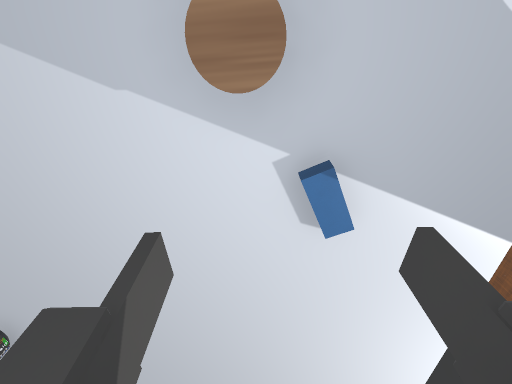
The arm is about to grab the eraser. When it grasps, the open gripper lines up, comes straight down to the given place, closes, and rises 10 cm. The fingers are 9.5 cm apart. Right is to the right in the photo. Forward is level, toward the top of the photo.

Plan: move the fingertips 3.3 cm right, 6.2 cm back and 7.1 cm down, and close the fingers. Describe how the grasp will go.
A finger catches its edge, and pushes it aside.

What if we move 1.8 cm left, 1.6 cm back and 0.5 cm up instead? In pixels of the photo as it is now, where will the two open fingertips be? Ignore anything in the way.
(129, 290) and (357, 286)

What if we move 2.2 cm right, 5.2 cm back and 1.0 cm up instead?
(228, 348) and (430, 346)

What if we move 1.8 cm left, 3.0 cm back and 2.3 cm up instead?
(117, 356) and (366, 354)

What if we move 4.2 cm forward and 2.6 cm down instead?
(168, 130) and (405, 124)
